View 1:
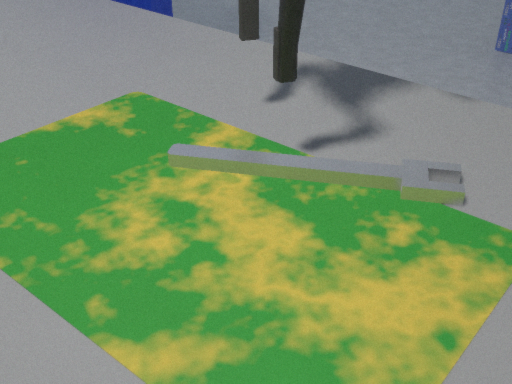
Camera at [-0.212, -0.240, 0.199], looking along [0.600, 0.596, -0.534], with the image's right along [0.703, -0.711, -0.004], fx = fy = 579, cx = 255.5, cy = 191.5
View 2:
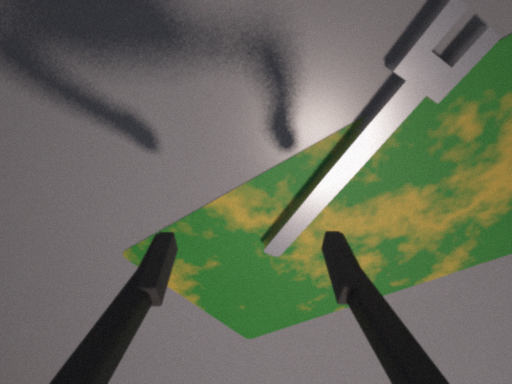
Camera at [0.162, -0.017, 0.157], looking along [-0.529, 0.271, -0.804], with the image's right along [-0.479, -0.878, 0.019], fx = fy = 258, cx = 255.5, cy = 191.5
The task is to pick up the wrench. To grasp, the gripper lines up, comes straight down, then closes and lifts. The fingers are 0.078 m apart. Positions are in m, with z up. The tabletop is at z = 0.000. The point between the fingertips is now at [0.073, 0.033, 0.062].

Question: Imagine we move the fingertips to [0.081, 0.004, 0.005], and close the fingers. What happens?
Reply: A finger hits the wrench on the way in.
